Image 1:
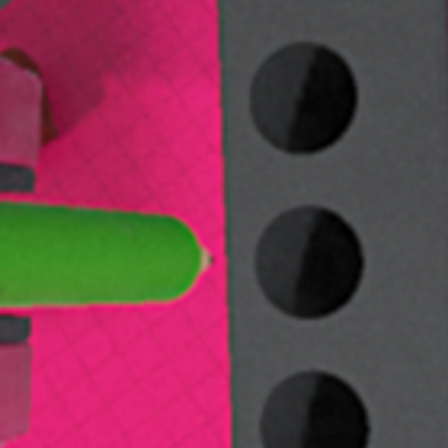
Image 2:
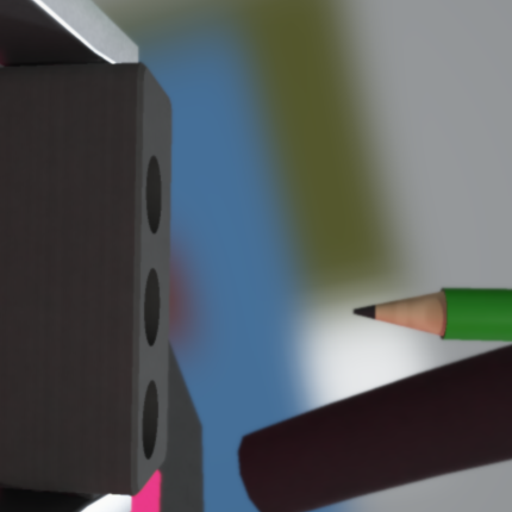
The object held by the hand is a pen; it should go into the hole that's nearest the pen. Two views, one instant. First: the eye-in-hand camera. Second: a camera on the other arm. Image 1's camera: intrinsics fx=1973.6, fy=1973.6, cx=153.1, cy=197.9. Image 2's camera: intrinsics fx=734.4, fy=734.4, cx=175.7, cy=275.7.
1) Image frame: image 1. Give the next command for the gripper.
It's lined up and straight, so guide it straight in.

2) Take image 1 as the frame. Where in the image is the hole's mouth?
(308, 262)

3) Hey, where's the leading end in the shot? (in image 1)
(210, 259)

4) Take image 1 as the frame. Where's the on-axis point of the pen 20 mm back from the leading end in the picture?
(132, 257)

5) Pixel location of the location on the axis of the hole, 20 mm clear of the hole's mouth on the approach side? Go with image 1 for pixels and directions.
(250, 260)

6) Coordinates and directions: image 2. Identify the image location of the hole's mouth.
(152, 307)

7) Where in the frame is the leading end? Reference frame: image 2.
(353, 311)

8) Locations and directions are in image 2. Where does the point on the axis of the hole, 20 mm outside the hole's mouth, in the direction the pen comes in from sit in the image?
(275, 309)

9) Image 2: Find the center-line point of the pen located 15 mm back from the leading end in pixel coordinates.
(453, 313)

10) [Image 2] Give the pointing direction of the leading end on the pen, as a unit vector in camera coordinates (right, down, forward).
[-0.99, -0.01, 0.17]

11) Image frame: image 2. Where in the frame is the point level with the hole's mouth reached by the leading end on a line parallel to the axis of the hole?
(152, 307)

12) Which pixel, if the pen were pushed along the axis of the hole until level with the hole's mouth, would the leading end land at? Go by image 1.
(308, 262)
